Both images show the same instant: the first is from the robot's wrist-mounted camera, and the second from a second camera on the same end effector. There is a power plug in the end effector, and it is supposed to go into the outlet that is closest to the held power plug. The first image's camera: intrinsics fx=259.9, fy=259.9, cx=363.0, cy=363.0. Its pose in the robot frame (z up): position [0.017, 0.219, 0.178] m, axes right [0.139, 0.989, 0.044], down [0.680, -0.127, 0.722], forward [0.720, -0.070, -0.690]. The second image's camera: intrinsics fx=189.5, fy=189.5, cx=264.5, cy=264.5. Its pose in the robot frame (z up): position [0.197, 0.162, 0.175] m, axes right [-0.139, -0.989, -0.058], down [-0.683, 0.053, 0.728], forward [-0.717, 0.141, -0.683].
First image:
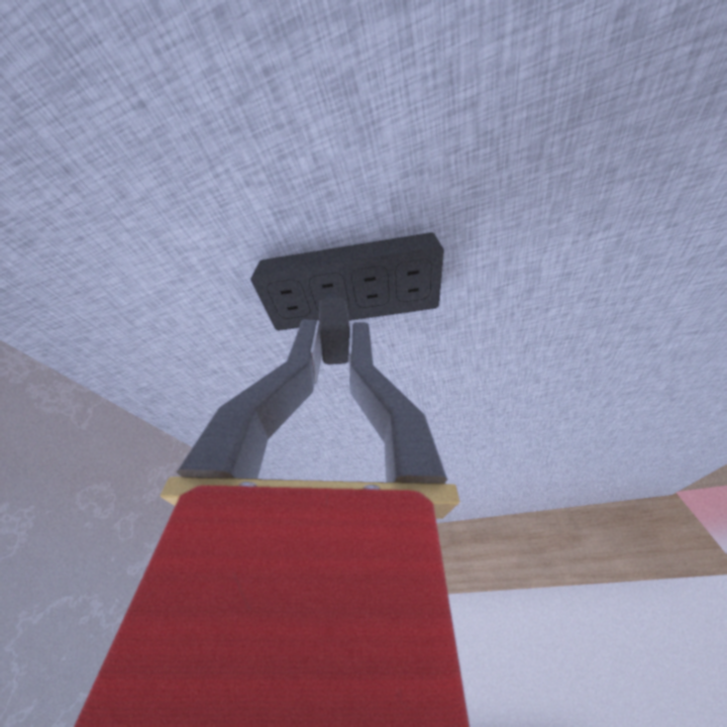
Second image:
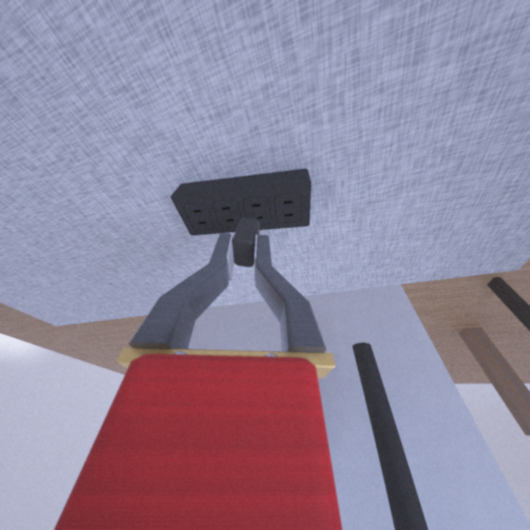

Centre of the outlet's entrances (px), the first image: [329, 294]
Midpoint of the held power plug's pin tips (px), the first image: [331, 302]
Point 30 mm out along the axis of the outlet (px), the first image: [327, 321]
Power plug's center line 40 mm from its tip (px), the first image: [335, 343]
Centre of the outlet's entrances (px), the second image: [257, 211]
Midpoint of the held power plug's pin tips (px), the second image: [254, 220]
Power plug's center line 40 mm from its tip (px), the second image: [243, 251]
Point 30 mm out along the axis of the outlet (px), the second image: [254, 231]
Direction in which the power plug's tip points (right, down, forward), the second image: [0.15, -0.73, 0.67]
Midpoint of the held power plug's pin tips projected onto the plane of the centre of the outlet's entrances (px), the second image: [255, 213]
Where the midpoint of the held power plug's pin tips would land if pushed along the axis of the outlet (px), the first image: [332, 292]
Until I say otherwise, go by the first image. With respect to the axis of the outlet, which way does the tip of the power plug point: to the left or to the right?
Left
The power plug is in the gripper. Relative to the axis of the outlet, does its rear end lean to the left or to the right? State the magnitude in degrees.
Right, 5°
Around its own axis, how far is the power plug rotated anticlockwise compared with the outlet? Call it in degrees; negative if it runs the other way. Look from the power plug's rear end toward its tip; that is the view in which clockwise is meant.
-11
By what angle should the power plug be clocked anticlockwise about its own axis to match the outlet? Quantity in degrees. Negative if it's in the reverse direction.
11
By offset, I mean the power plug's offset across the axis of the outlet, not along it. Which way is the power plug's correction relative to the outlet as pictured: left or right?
Left
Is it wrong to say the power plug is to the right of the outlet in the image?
No
